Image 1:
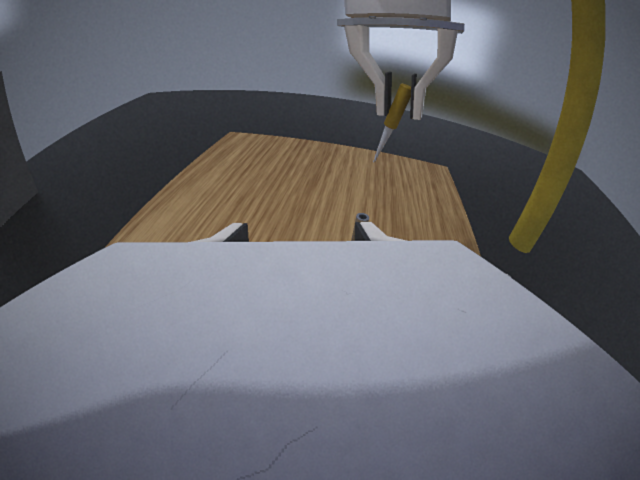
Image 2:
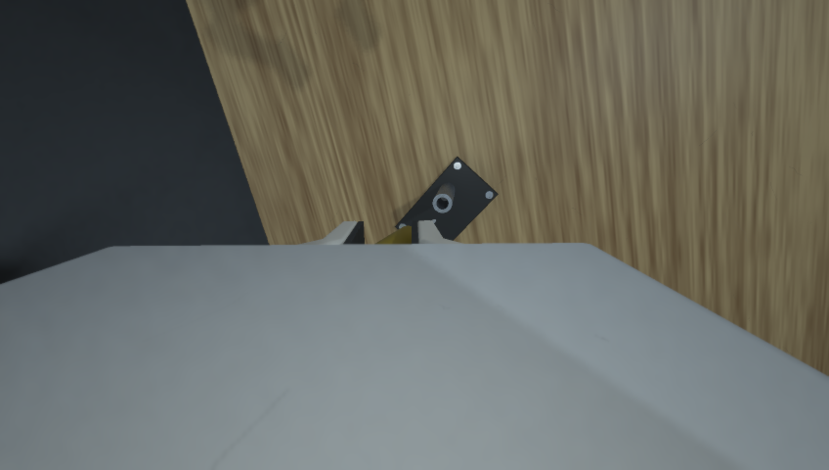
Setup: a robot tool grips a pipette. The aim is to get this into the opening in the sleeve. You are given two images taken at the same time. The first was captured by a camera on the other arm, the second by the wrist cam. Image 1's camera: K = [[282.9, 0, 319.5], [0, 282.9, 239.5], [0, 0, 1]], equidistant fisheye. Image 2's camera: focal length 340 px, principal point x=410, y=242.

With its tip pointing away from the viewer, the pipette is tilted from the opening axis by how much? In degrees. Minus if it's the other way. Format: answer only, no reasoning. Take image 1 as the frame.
2

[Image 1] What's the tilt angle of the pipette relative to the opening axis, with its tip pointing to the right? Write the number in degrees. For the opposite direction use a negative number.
-11

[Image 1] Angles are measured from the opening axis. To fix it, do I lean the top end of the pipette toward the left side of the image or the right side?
Left side

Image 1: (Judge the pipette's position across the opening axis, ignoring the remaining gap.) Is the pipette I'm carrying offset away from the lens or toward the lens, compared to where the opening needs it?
It's offset toward the lens.

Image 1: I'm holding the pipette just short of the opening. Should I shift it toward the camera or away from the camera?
I should shift it away from the camera.
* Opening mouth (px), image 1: x=362, y=216
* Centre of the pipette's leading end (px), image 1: x=373, y=161
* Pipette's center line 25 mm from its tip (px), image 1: x=384, y=137
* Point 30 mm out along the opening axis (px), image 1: x=368, y=191
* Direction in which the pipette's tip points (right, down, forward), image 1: [-0.26, 0.66, 0.70]
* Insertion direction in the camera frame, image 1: [-0.08, 0.74, 0.66]
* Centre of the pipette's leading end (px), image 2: x=434, y=220
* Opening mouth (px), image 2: x=442, y=203
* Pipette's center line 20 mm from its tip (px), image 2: x=421, y=229
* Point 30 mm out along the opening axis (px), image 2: x=439, y=211
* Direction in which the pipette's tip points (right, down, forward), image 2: [0.35, -0.26, 0.90]
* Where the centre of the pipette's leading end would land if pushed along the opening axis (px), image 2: x=442, y=200
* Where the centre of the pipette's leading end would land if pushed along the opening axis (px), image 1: x=362, y=217

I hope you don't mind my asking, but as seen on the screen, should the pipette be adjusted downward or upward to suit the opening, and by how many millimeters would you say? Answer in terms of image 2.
Downward, 1.7 mm

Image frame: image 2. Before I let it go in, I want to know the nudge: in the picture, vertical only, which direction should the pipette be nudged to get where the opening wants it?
Down
